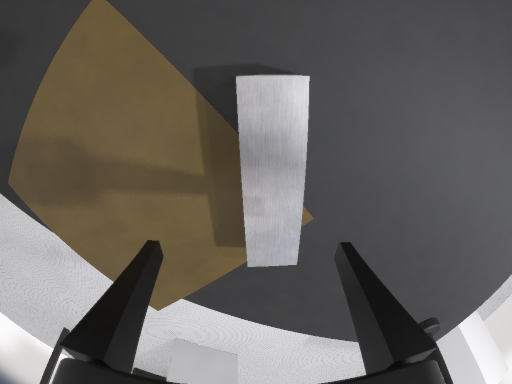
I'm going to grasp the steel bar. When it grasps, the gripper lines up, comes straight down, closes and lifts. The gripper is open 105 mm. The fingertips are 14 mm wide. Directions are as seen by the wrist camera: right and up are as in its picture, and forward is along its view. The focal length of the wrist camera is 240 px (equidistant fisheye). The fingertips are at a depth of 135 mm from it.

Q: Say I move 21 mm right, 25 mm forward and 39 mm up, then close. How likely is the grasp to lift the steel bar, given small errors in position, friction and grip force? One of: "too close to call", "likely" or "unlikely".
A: too close to call

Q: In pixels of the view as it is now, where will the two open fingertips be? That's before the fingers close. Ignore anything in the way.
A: [202, 184] and [353, 186]

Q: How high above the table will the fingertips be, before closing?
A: 24 mm
